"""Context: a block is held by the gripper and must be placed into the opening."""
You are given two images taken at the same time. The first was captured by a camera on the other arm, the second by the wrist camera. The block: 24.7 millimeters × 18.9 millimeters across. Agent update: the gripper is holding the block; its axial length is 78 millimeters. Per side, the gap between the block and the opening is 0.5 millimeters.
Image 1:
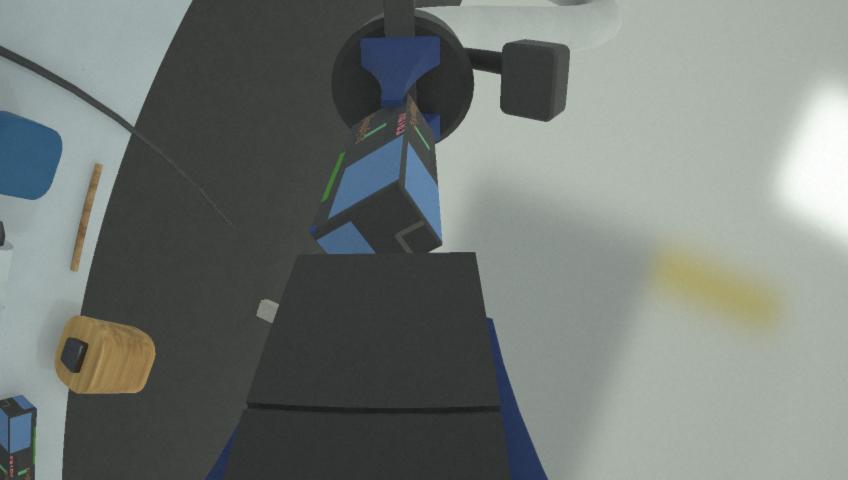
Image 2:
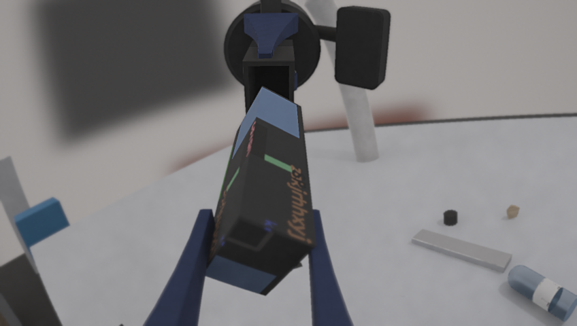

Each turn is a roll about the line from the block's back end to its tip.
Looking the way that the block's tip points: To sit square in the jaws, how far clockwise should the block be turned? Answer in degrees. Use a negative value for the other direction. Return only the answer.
-30

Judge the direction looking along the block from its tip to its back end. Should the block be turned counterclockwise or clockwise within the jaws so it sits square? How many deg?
30° clockwise
